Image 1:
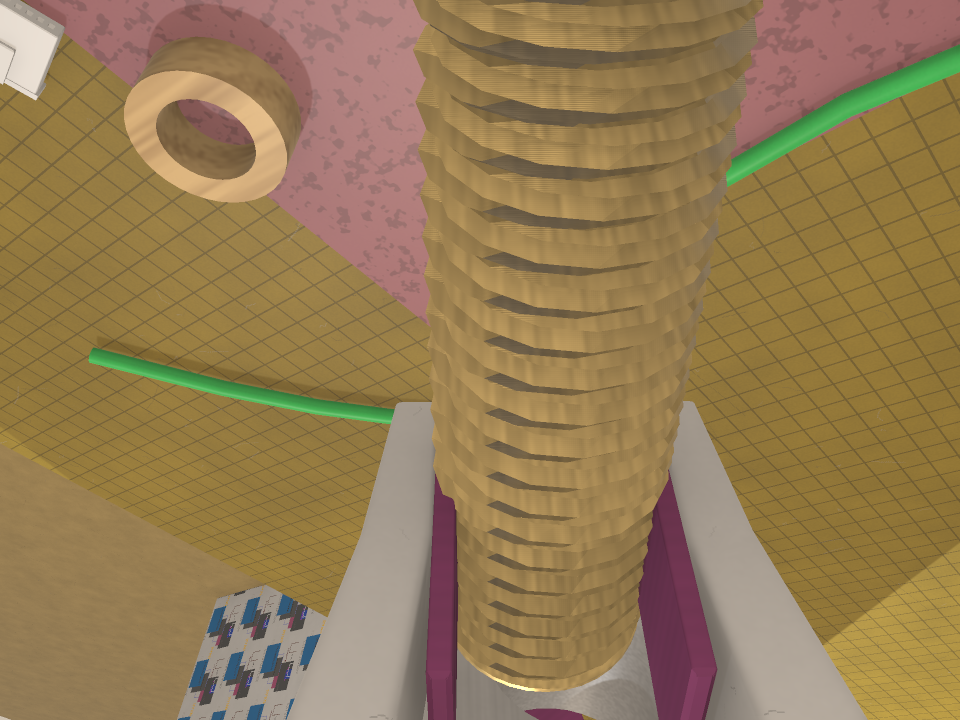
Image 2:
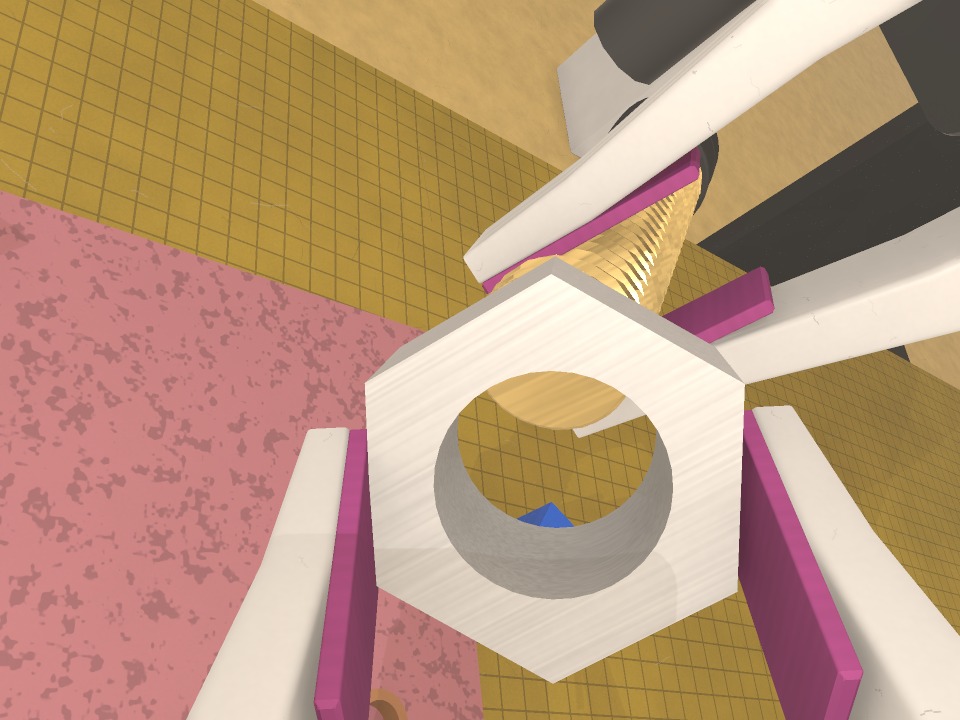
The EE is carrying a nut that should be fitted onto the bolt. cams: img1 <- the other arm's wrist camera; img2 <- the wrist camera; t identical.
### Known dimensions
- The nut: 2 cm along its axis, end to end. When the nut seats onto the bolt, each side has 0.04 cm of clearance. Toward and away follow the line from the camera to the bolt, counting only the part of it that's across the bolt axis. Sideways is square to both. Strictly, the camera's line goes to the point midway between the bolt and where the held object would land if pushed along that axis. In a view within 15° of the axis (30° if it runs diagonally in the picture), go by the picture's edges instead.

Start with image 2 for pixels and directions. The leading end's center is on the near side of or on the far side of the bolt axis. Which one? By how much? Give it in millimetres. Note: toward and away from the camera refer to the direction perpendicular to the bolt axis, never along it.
3.1 mm to the far side

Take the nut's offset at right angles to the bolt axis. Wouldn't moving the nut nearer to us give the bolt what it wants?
Yes

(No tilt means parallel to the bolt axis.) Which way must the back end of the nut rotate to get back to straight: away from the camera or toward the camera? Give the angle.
Away from the camera, 18°

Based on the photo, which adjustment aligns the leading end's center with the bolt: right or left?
Left

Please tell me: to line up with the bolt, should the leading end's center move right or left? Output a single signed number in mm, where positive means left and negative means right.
+5.1

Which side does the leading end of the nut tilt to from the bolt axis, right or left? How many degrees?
5° left

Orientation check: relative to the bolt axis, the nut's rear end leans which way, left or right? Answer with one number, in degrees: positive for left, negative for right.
-5
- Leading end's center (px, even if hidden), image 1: [583, 659]
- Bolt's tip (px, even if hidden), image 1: [540, 604]
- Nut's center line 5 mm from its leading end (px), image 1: [577, 689]
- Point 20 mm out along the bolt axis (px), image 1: [533, 690]
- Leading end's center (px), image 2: [555, 434]
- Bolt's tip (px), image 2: [550, 356]
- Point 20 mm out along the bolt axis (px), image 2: [510, 429]
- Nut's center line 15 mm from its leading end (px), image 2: [553, 471]
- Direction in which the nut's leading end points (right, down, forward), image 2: [0.08, -0.19, 0.98]
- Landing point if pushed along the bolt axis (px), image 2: [575, 391]
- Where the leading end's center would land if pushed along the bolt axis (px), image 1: [590, 606]

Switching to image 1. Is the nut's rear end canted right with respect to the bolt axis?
No

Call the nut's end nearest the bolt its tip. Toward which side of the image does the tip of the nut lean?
Right
